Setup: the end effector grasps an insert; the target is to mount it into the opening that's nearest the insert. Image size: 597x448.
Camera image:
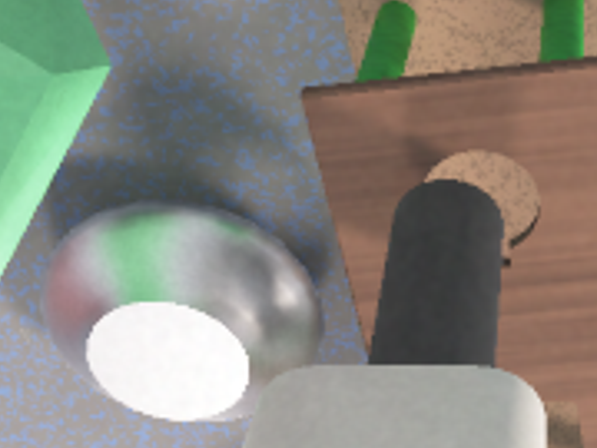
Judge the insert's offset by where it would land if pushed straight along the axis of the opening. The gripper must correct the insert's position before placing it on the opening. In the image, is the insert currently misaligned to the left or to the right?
To the left
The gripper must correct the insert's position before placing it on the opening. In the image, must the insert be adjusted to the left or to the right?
To the right
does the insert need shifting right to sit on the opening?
yes
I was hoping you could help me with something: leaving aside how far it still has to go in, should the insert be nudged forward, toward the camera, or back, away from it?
forward
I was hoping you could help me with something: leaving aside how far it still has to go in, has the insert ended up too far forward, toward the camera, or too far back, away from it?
back
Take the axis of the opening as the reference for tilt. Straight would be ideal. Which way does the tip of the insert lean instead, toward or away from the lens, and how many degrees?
Toward the lens, 3°
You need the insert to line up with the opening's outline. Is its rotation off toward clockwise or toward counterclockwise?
It's off toward clockwise.
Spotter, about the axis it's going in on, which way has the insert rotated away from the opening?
Clockwise
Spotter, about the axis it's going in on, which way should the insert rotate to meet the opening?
Counterclockwise
